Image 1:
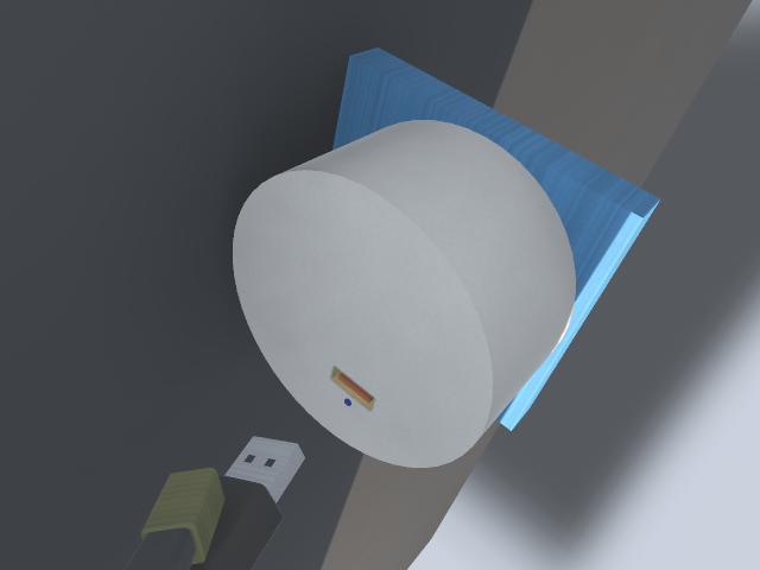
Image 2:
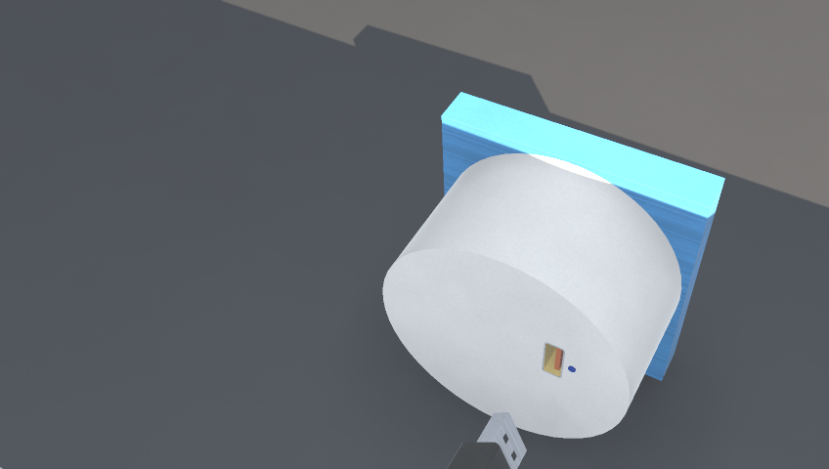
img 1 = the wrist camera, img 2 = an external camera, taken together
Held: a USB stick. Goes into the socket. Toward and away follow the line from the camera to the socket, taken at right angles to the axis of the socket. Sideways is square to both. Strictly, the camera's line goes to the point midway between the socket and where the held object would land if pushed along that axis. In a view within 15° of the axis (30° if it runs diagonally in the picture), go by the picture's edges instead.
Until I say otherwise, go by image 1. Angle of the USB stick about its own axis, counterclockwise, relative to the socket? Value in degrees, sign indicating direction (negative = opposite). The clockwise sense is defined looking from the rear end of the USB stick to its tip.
31
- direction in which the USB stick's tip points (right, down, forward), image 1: [0.42, -0.59, 0.69]
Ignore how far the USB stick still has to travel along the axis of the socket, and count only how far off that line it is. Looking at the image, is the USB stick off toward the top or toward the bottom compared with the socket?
It's off toward the top of the image.
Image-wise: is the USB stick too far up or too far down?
Too far up
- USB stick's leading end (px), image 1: (279,446)
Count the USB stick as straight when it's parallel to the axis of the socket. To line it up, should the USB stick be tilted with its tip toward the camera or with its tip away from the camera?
Tilt it 2° with its tip toward the camera.
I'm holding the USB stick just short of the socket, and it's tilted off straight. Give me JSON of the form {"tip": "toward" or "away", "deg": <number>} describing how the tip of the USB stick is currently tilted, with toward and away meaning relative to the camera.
{"tip": "away", "deg": 2}
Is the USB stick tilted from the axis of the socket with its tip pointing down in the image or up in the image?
up
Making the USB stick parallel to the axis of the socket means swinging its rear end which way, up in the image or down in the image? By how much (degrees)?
up, 14 degrees
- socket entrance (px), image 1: (352,388)
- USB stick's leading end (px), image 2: (510,431)
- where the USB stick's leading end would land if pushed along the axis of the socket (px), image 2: (550,360)
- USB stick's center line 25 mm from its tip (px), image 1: (205,553)
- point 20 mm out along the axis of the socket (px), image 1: (291,439)
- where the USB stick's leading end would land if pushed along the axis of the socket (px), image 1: (351,385)
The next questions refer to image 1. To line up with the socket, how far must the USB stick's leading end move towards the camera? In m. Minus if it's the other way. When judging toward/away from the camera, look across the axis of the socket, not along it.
-0.0005
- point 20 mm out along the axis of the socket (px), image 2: (518,421)
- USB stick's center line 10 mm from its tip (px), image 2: (494,459)
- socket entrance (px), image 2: (553,360)
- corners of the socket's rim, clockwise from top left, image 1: (334,366), (374,398), (370,410), (331,379)
